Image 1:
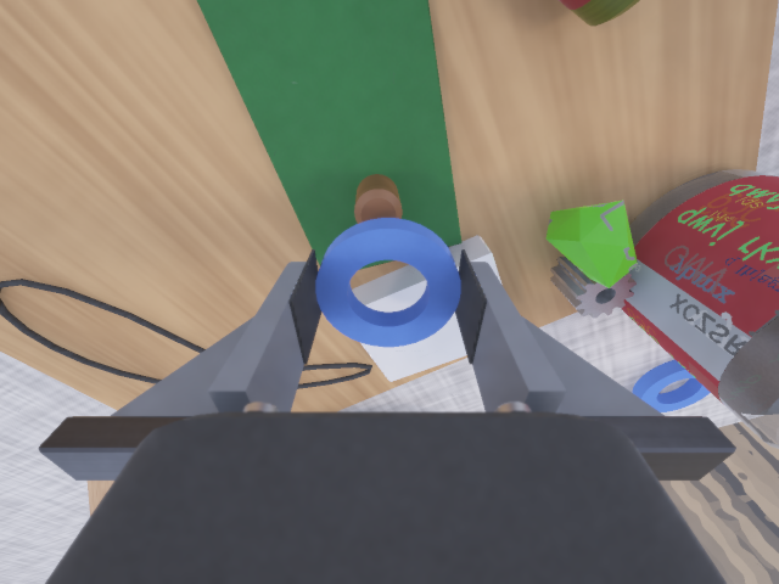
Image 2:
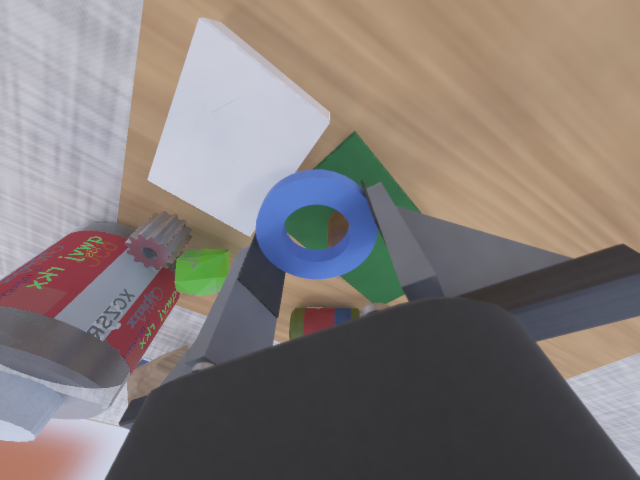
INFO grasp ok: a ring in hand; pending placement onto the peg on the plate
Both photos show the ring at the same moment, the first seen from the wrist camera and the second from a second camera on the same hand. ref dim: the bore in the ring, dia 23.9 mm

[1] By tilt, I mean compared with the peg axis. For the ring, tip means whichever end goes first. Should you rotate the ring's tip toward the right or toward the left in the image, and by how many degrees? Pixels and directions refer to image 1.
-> Toward the left, 3°

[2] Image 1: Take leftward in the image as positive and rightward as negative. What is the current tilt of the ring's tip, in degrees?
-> -3°

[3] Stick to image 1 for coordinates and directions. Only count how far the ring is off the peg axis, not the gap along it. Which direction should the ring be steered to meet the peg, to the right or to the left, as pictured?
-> It should be steered to the left.

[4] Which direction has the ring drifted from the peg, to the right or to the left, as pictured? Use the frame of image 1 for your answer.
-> It has drifted to the right.

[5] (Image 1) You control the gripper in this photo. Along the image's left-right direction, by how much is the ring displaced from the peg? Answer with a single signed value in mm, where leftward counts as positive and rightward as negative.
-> -1.4 mm

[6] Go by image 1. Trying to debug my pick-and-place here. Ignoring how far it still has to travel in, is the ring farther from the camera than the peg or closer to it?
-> Farther

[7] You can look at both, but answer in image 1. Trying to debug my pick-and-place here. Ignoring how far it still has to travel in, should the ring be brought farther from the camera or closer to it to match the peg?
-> Closer
